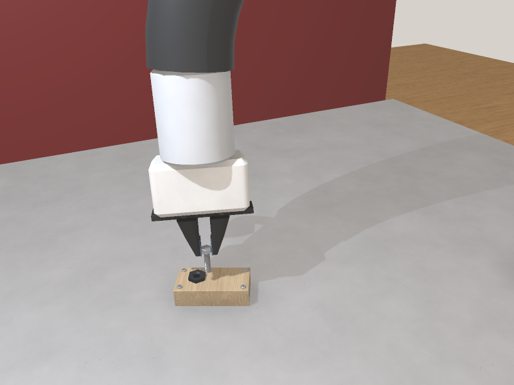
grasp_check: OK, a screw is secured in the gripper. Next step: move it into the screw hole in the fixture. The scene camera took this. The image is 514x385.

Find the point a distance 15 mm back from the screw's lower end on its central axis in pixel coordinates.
(207, 259)

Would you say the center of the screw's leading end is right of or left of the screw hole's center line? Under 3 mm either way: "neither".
Right

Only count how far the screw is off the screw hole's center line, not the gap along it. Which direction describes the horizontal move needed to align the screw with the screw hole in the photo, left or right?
Left

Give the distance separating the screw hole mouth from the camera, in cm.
48.3 cm

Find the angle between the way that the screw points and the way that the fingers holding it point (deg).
7°

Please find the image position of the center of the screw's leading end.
(208, 271)

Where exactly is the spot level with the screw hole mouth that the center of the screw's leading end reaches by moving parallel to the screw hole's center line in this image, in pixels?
(208, 278)

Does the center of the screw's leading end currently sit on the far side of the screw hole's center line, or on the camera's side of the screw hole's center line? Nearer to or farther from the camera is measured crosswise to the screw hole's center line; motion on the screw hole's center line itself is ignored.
Camera's side

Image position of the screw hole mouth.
(196, 274)

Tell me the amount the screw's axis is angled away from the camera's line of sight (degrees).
53°

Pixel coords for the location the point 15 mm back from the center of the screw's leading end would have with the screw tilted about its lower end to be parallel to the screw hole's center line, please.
(207, 259)

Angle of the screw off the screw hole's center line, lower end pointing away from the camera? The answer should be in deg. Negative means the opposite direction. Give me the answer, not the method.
0

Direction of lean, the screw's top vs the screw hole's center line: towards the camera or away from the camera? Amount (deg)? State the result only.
0°
